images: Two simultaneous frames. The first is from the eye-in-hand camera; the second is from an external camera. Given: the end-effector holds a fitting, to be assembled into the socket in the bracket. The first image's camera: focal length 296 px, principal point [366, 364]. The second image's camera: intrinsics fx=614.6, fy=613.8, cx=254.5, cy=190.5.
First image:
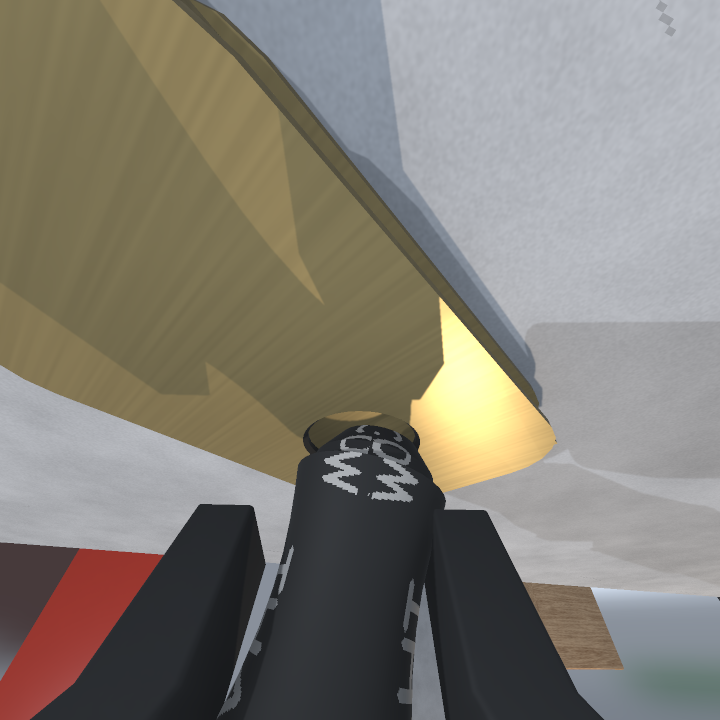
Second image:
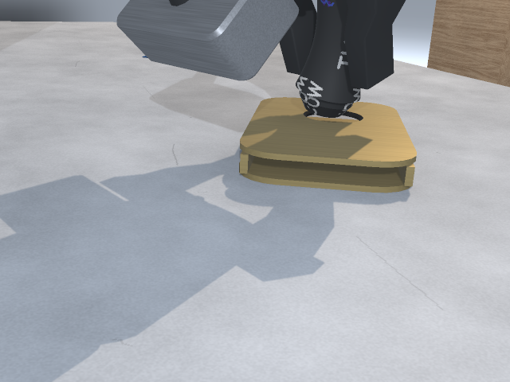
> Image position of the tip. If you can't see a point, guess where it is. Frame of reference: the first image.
[377, 447]

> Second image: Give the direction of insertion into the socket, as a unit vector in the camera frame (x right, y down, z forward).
[-0.04, 0.94, 0.34]

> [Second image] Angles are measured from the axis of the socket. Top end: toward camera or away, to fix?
away

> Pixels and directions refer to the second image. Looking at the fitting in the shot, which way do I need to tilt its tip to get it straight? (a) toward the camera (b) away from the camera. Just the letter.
a

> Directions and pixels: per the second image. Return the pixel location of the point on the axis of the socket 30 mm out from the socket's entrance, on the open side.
[338, 50]

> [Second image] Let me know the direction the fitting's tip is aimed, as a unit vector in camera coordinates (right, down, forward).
[-0.18, 0.86, 0.47]

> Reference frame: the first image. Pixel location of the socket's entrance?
[361, 445]

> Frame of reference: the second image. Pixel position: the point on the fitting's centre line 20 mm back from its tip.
[333, 69]

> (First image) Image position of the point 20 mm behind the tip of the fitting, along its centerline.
[356, 545]

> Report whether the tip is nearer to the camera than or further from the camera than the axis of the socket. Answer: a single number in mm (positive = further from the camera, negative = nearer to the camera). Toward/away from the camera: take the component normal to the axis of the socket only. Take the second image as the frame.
0

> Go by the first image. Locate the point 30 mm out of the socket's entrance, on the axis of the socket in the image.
[356, 604]

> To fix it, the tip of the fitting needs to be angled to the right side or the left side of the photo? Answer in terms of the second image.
It needs to be angled to the right side.

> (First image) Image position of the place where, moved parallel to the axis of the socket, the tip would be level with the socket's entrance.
[377, 438]

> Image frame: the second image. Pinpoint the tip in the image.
[323, 109]

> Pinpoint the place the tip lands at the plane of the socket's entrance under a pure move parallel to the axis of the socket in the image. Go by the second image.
[322, 114]

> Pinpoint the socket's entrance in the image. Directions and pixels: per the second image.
[333, 115]

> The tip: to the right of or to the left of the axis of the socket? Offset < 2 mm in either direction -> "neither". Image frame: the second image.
Left

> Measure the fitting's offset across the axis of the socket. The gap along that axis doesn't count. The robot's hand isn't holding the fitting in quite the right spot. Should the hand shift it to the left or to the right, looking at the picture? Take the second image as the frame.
It should shift it to the right.

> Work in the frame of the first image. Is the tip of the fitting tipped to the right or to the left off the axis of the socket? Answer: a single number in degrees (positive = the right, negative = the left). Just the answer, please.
11.9

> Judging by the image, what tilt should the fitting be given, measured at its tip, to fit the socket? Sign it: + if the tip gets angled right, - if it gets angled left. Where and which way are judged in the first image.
-11.9°
